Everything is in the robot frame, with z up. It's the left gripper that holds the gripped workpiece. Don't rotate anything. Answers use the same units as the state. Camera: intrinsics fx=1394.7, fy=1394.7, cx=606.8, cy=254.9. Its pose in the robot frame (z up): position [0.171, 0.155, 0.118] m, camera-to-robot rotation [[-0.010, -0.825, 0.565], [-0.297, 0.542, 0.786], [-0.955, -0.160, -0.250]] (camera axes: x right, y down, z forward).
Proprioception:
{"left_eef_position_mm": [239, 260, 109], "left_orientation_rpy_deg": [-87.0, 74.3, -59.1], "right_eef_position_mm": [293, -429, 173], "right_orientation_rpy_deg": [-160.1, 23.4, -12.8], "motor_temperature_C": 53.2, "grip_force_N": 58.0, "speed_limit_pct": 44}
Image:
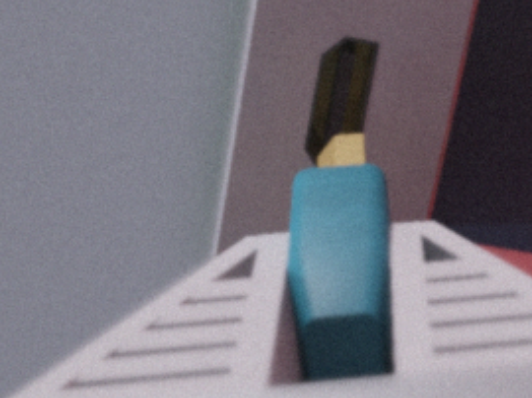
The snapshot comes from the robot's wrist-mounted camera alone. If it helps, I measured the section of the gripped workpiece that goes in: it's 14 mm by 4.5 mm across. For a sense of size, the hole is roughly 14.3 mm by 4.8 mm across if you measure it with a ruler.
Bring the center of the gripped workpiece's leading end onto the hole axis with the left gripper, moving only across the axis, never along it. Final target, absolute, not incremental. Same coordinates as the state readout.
[243, 254, 111]
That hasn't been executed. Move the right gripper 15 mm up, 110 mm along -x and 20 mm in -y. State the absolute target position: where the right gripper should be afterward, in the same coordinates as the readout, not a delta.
[183, -449, 188]
